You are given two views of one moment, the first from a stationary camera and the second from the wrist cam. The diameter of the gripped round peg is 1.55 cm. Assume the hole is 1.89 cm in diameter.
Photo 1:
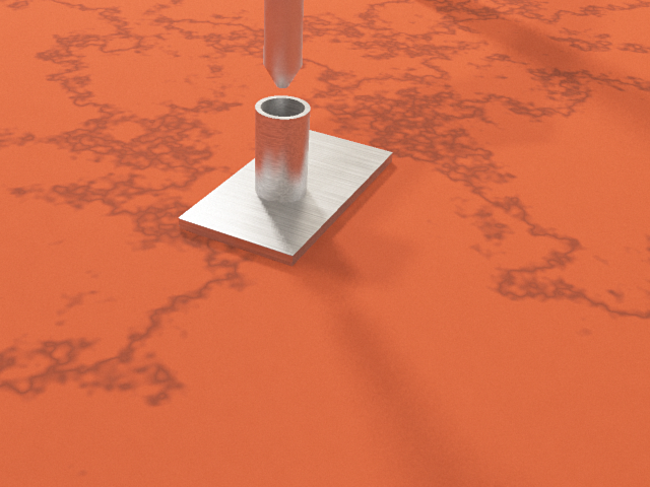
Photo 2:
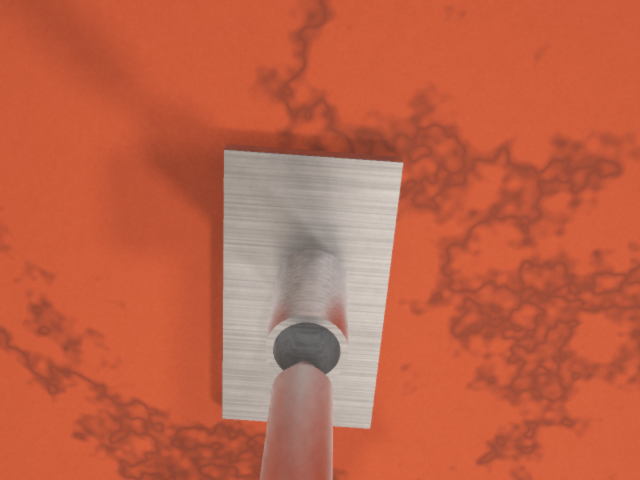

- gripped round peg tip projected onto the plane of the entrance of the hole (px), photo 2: (305, 347)
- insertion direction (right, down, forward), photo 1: [-0.05, 0.83, 0.56]
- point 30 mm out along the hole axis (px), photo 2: (301, 423)
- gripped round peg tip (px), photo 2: (304, 368)
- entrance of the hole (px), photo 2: (306, 351)
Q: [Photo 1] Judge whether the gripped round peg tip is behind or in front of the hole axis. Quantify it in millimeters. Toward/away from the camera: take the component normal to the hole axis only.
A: 1.4 mm in front
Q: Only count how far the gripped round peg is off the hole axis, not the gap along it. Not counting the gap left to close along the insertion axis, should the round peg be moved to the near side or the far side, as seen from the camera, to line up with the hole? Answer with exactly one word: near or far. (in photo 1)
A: far
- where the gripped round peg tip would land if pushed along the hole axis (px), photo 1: (282, 108)
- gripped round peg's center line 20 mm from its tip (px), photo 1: (283, 39)
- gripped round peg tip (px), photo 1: (282, 86)
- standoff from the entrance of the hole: 10.1 mm
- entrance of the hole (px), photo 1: (282, 107)
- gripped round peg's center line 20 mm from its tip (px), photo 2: (300, 419)
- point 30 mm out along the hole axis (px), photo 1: (284, 38)
